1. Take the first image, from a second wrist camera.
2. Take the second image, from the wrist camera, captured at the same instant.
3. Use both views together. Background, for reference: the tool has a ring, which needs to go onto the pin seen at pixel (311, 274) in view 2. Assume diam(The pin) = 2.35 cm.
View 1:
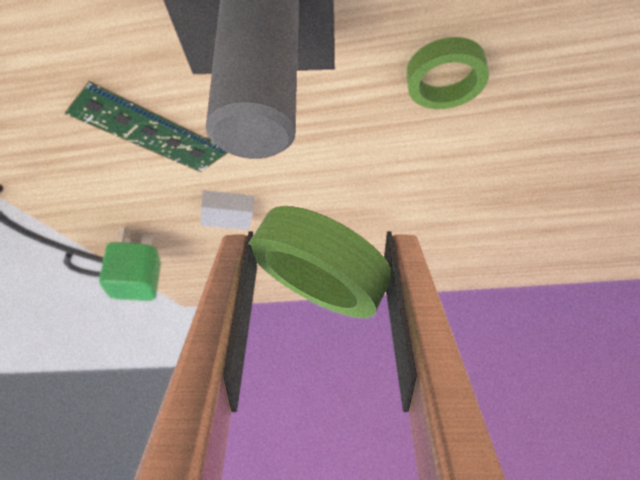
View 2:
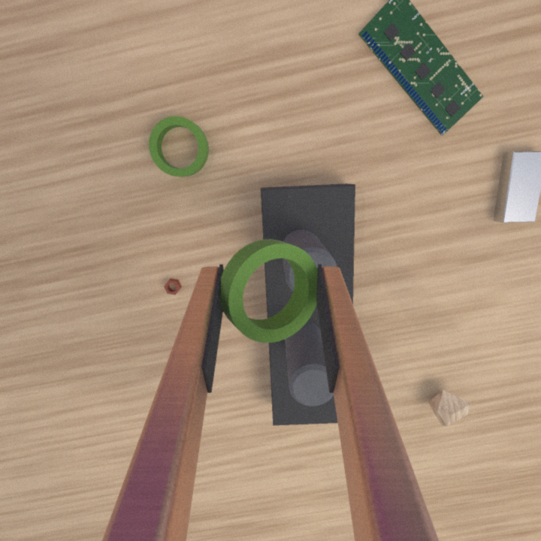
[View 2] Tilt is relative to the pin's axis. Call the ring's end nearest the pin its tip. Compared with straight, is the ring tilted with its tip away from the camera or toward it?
It's tilted with its tip toward the camera.

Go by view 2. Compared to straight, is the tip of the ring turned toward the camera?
Yes

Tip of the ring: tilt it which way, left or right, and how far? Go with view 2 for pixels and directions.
27° to the right

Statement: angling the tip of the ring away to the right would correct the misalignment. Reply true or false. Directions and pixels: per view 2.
true

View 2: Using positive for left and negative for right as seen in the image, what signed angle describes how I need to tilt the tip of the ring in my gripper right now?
-27°

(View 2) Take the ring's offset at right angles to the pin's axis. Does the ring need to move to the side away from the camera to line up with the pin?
Yes

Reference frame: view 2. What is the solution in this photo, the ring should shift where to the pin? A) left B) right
B
